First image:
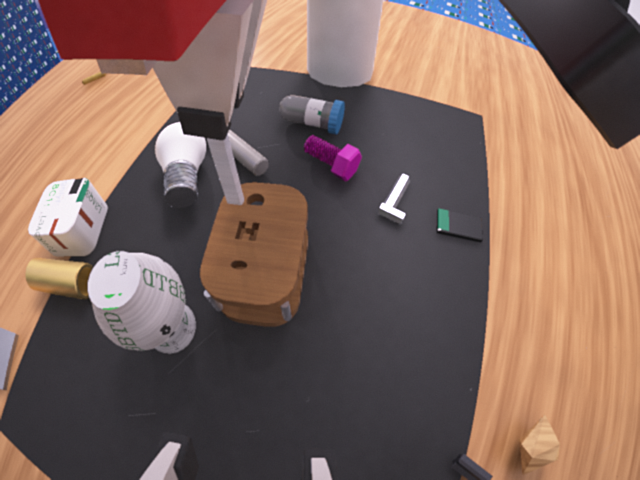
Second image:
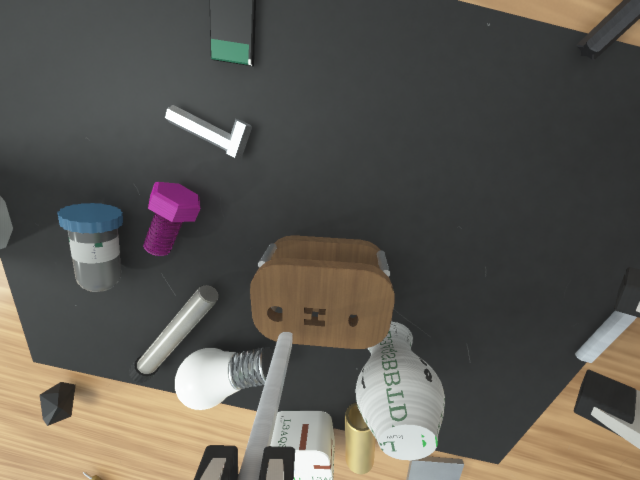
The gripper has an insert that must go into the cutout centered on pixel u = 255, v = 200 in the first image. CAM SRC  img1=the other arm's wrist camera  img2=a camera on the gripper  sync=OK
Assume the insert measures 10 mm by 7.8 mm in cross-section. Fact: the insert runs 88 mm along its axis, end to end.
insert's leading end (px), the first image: (235, 200)
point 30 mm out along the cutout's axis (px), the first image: (248, 166)
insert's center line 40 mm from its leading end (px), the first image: (221, 151)
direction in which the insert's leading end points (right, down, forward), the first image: [-0.03, 0.49, 0.87]
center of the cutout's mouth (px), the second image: (276, 314)
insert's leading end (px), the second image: (287, 338)
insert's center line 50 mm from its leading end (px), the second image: (264, 429)
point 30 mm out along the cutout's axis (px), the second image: (261, 354)
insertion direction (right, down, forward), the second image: [0.08, -0.41, 0.91]
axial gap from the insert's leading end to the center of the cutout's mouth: 0.90 cm
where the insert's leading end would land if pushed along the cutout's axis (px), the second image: (290, 327)
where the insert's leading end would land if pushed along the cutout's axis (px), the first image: (238, 209)
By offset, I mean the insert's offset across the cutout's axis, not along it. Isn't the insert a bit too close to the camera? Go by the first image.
Yes
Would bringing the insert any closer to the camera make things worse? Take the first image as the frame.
Yes
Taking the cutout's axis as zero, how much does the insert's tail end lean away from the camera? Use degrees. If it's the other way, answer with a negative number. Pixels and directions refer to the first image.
-1.3
